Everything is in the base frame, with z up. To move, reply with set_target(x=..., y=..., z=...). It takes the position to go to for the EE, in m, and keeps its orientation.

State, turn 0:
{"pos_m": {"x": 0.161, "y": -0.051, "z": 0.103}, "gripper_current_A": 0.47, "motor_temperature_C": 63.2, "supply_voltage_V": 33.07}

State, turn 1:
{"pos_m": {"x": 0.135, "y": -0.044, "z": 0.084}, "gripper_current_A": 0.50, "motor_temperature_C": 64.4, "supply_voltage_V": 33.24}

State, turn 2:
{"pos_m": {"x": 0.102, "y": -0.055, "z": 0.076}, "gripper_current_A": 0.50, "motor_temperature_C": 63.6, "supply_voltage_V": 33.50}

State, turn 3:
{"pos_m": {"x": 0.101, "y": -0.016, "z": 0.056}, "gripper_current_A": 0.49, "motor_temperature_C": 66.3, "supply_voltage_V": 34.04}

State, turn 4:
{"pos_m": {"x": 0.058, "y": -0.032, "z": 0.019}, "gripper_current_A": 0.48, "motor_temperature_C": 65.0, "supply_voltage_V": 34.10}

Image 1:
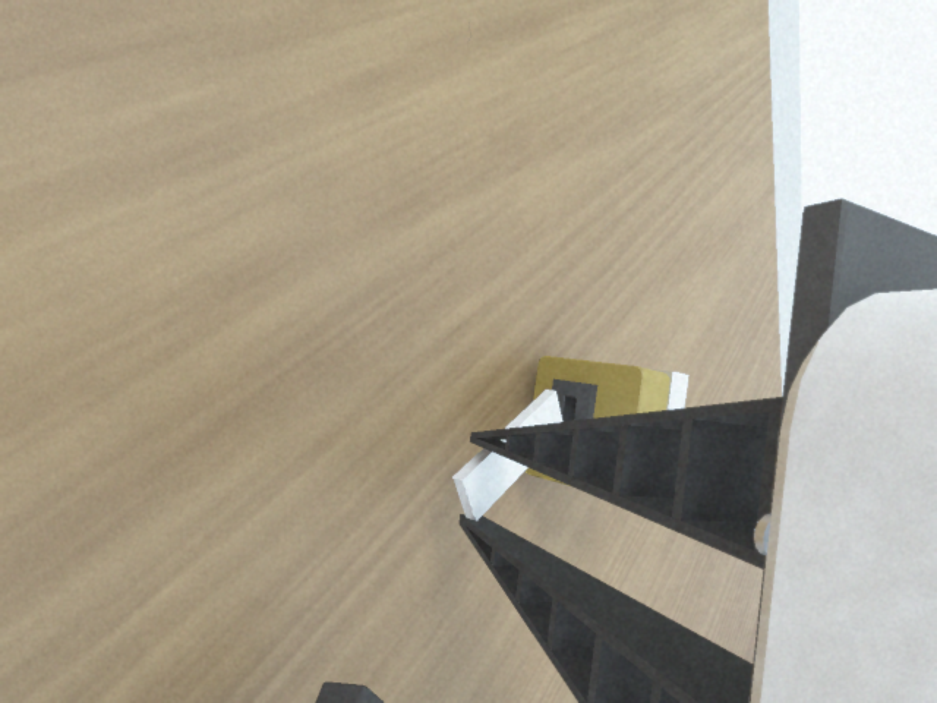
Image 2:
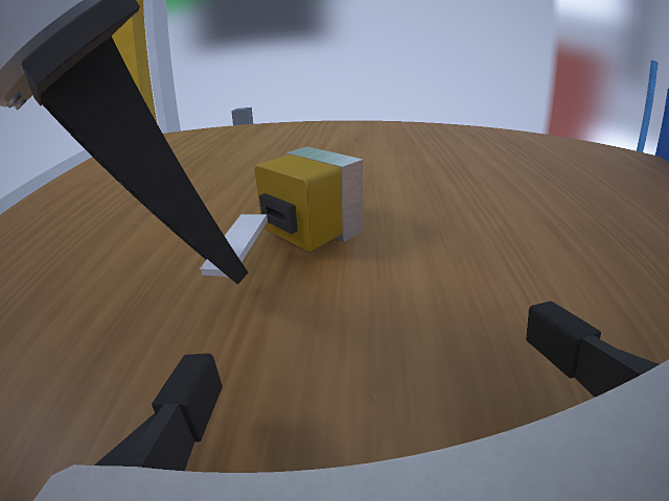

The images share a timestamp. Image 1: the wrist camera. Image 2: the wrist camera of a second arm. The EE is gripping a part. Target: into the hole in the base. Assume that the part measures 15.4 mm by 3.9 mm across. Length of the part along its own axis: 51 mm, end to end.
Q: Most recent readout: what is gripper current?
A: 0.48 A
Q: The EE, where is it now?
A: {"x": 0.058, "y": -0.032, "z": 0.019}
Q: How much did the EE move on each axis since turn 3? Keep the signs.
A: {"x": -0.043, "y": -0.016, "z": -0.037}
